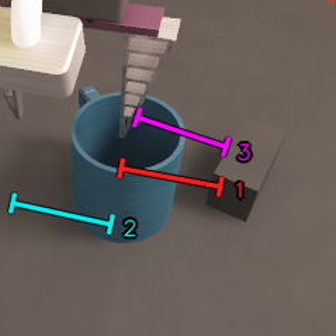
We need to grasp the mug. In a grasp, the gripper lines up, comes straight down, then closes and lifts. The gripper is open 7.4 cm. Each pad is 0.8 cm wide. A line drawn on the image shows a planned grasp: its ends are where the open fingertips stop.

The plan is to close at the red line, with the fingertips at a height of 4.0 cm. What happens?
It's held firmly, and lifts cleanly.
